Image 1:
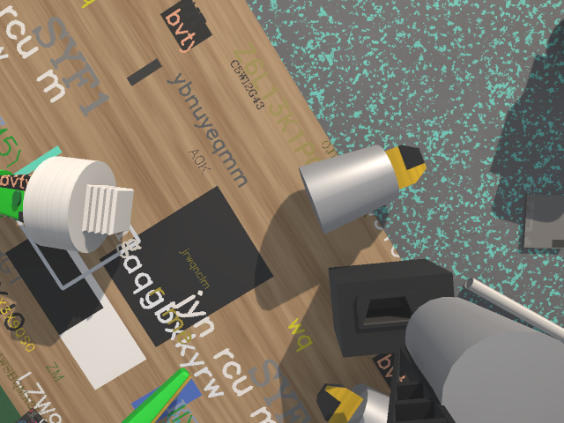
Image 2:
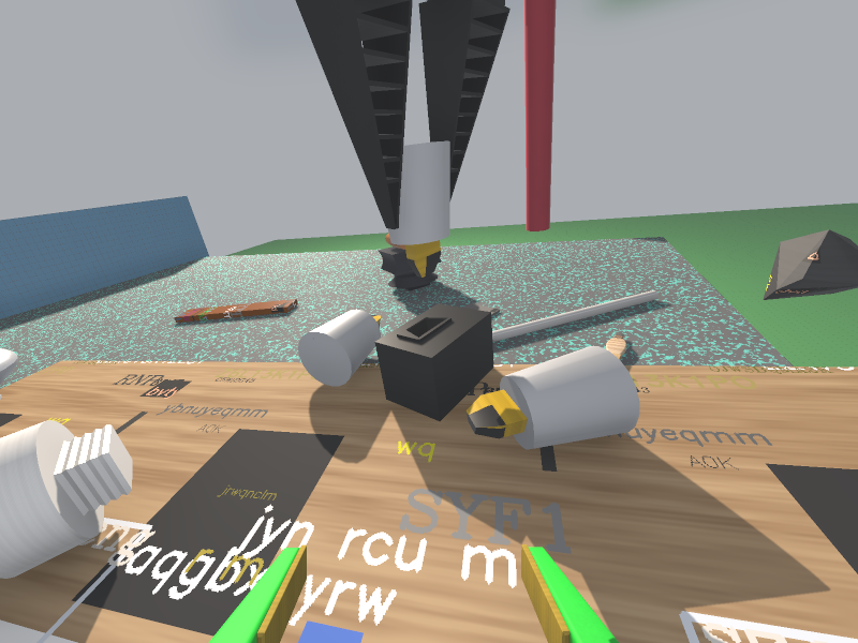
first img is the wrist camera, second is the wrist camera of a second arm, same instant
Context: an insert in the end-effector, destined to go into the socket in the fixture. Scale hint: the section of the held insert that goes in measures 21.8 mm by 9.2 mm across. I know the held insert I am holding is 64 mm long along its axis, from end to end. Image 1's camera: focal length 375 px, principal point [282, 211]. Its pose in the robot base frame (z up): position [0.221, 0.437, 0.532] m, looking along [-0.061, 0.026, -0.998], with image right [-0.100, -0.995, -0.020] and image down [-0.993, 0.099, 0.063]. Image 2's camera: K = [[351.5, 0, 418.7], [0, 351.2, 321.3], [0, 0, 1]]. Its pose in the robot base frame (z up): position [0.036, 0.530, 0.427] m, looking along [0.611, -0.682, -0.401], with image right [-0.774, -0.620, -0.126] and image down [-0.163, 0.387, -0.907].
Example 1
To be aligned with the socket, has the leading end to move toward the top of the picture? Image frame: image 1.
no
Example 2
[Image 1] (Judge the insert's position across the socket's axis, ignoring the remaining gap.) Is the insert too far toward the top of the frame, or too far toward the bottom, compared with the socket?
Too far toward the top
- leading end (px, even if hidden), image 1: [427, 318]
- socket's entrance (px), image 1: [388, 310]
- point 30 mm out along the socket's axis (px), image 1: [407, 333]
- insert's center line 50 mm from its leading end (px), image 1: [488, 376]
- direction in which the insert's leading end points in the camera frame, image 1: [0.02, -0.06, 1.00]
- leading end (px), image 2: [424, 274]
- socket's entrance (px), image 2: [424, 325]
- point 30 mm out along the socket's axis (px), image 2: [418, 274]
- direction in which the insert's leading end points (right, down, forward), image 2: [0.13, 0.91, 0.40]
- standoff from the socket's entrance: 26.3 mm
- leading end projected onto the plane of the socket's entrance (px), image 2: [430, 317]
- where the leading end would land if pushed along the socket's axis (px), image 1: [408, 300]
